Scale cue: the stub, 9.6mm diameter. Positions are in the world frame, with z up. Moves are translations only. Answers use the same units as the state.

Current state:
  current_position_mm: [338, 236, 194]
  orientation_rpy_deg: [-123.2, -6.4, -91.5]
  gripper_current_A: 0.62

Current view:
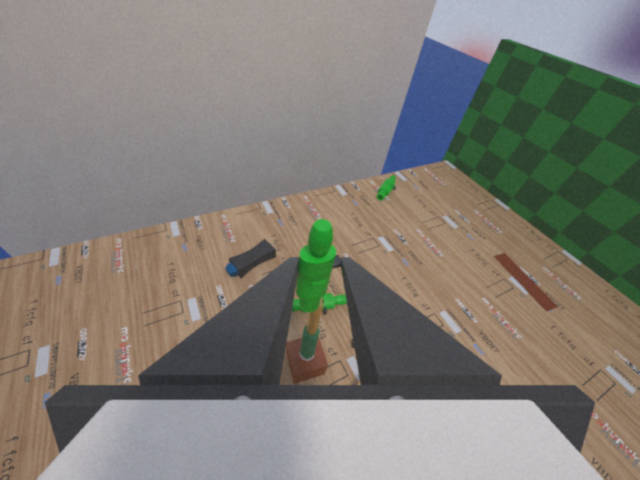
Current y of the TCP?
236 mm
